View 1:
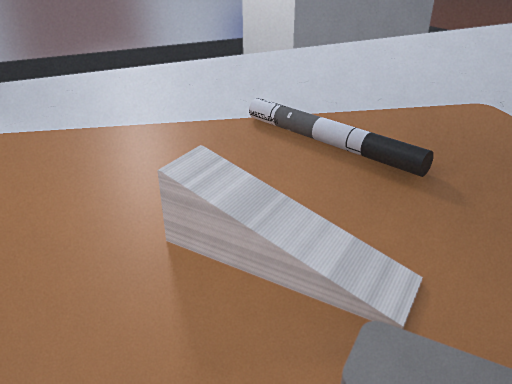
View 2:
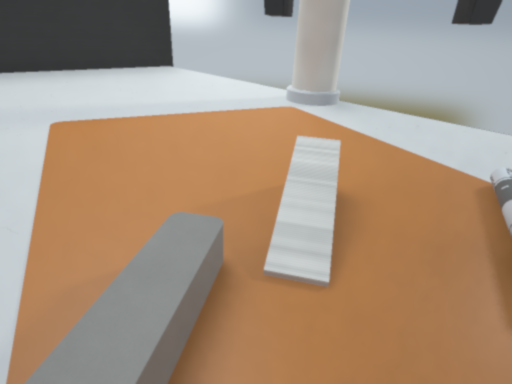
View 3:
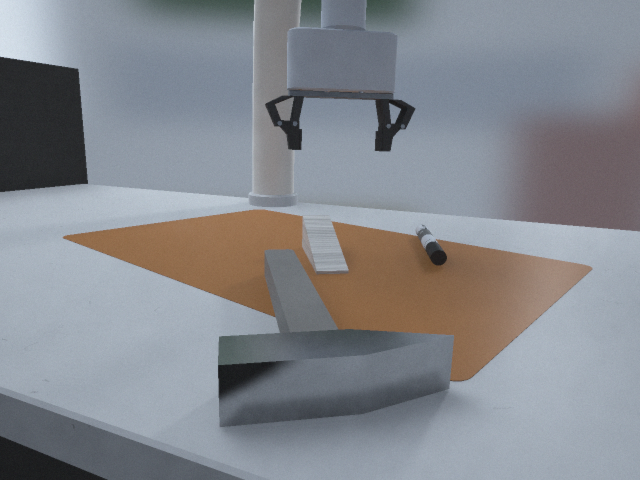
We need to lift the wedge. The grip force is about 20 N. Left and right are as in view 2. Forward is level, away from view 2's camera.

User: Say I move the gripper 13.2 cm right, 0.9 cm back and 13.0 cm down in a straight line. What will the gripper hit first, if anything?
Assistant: The table
